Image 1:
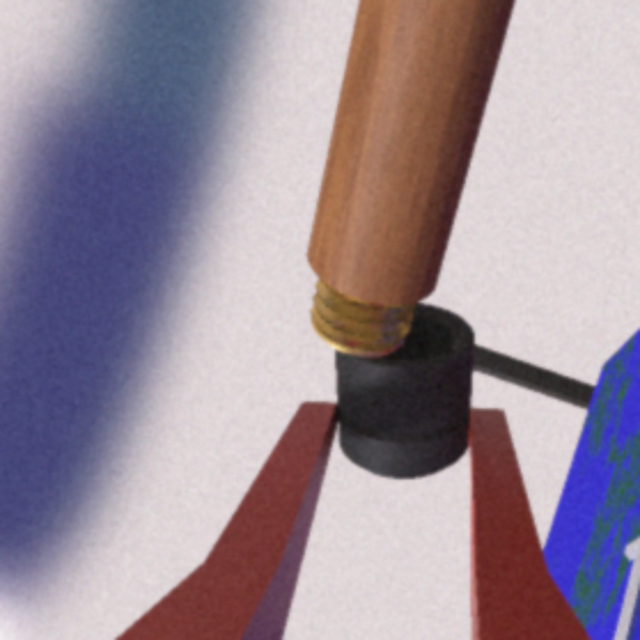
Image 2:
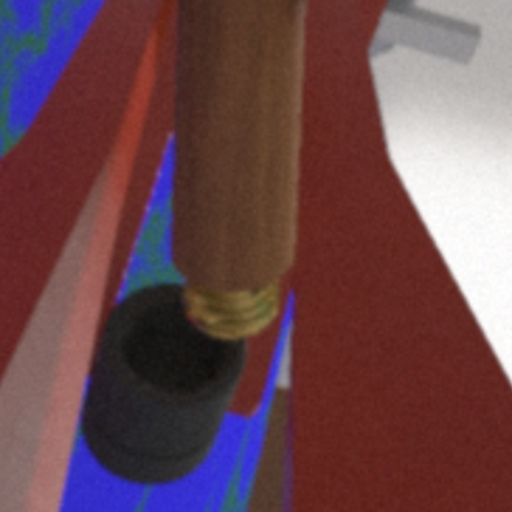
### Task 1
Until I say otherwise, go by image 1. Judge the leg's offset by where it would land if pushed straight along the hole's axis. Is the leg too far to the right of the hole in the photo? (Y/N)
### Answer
N
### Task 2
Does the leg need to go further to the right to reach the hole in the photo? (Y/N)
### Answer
Y
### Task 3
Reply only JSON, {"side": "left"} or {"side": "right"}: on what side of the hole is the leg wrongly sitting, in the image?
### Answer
{"side": "left"}
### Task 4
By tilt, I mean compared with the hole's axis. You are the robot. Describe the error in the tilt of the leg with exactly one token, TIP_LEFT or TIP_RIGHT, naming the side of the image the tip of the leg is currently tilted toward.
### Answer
TIP_LEFT
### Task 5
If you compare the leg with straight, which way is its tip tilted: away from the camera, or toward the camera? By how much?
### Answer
Away from the camera, 8 degrees
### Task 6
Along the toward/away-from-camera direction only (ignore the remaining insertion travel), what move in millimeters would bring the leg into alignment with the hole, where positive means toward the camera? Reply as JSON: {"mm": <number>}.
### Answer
{"mm": -6}
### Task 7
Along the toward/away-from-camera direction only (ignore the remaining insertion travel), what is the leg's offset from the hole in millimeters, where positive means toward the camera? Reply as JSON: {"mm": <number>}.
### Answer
{"mm": 6}
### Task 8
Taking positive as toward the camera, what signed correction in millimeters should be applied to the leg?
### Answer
-6 mm
